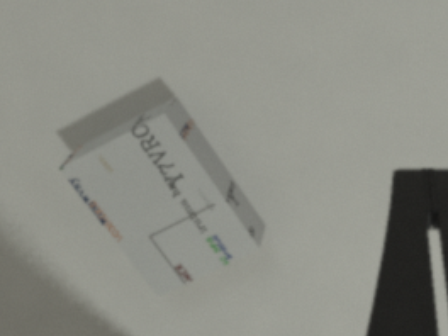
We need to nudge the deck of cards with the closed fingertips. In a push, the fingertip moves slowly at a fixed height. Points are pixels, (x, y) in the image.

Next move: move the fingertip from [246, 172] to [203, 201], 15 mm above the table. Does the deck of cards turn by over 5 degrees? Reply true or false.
true
